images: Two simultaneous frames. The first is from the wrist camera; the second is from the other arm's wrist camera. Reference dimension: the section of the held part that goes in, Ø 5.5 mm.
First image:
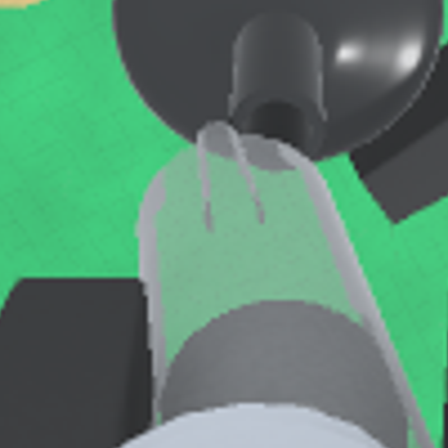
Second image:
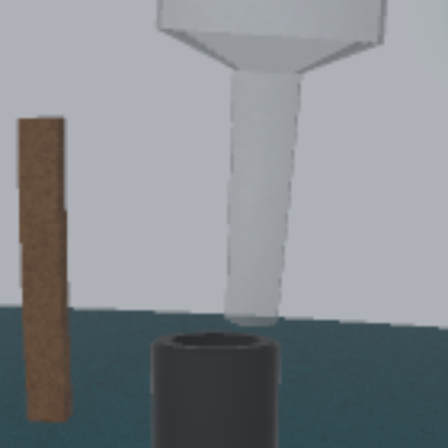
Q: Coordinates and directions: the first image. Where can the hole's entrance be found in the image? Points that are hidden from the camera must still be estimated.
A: (276, 131)

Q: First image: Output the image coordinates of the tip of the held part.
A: (217, 141)

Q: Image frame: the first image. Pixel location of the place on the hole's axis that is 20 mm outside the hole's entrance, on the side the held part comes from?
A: (275, 227)

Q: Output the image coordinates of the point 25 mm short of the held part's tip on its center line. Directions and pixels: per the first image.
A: (238, 232)

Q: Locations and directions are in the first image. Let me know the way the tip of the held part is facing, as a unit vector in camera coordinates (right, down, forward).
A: [-0.08, -0.29, 0.95]

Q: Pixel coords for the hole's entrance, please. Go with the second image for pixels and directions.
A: (215, 339)

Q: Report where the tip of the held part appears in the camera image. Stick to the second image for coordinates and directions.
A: (251, 318)

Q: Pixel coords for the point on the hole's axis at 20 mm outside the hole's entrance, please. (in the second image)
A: (216, 86)

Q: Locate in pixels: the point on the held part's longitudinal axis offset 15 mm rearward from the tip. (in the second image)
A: (263, 143)

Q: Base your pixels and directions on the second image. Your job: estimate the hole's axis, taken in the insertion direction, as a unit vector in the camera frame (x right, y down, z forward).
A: [-0.01, 0.97, 0.26]

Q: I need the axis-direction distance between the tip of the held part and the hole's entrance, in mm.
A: 1.0

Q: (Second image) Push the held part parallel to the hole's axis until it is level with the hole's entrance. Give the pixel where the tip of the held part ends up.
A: (251, 330)

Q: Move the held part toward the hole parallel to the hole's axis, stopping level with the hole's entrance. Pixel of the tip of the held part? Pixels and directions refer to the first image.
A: (217, 136)

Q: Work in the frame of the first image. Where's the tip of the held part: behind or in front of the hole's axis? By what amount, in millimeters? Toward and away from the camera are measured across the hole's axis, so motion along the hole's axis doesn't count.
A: 1.0 mm behind

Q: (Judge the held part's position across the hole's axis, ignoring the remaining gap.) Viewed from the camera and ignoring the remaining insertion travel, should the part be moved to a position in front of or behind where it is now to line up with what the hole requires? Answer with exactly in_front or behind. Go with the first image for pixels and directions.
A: in_front

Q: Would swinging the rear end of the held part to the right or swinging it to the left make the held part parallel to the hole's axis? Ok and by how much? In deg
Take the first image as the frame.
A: 6 degrees left

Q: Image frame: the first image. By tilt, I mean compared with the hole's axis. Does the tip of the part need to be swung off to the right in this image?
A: Yes.

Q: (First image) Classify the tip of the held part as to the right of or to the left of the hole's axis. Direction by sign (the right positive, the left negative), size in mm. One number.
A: -6.3

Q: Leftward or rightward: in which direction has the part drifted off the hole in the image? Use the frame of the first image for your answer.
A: Leftward

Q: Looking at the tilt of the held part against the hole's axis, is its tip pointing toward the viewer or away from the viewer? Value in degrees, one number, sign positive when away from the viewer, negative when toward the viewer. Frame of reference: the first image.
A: 8

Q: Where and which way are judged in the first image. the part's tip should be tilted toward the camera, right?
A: yes
